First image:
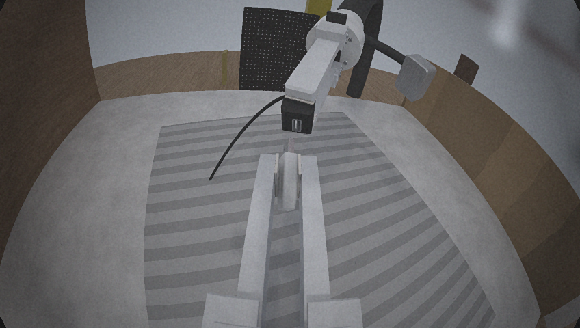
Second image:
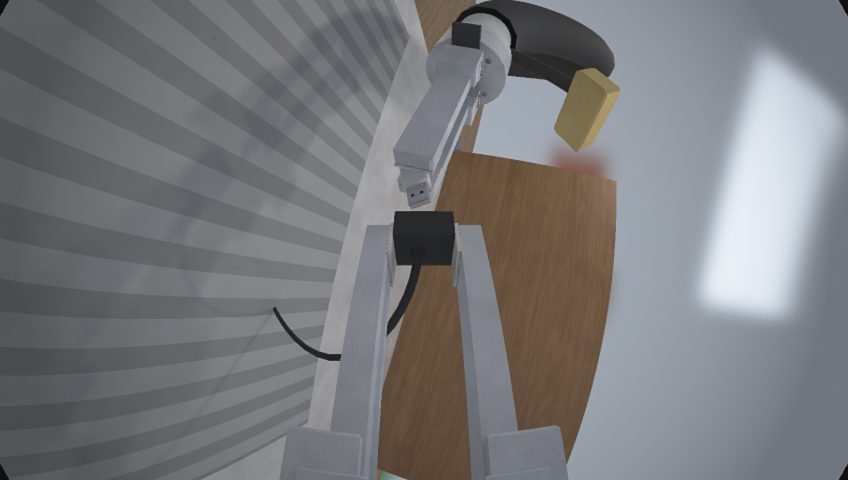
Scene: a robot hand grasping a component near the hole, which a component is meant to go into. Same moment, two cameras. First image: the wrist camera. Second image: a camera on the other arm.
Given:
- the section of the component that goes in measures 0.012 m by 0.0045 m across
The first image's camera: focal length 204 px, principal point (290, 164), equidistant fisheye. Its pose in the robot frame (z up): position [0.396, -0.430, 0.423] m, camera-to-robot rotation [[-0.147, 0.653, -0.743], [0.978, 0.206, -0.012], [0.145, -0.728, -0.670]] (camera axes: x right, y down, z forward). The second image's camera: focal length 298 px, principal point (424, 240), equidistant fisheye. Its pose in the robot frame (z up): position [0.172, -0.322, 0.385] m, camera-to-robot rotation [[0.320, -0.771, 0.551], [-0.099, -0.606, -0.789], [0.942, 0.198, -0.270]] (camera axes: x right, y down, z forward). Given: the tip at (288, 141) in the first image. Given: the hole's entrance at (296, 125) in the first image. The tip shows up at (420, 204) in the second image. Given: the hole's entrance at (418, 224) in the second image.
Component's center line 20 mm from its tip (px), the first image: (287, 167)
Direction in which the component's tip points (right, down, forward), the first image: [0.03, -0.93, 0.36]
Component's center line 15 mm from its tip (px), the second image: (416, 183)
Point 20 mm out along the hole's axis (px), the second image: (418, 195)
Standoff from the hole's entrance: 17 mm
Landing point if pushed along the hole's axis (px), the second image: (419, 227)
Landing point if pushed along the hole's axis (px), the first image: (292, 124)

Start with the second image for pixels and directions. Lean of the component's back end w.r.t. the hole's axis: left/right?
Left

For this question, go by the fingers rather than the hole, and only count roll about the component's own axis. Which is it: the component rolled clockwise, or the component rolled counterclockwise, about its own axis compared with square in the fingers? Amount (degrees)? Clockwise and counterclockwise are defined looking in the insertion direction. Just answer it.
19° clockwise

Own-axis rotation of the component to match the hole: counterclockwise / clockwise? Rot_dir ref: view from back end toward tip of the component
Counterclockwise

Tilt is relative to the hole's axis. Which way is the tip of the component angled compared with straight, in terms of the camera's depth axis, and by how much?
Away from the camera, 9°

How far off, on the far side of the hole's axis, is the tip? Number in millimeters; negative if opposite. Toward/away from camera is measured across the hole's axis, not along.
+3

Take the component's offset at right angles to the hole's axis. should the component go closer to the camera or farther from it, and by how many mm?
closer to the camera, 3 mm

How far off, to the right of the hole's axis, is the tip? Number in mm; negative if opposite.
+1

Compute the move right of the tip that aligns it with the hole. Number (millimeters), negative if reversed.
-1

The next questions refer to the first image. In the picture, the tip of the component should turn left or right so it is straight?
right

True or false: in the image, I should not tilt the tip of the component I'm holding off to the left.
True
